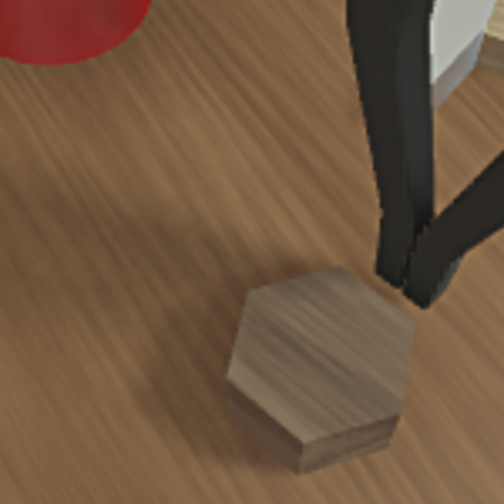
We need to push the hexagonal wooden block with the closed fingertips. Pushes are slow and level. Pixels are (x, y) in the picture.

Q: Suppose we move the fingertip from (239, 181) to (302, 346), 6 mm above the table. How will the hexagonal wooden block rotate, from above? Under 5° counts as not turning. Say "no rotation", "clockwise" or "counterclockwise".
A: no rotation
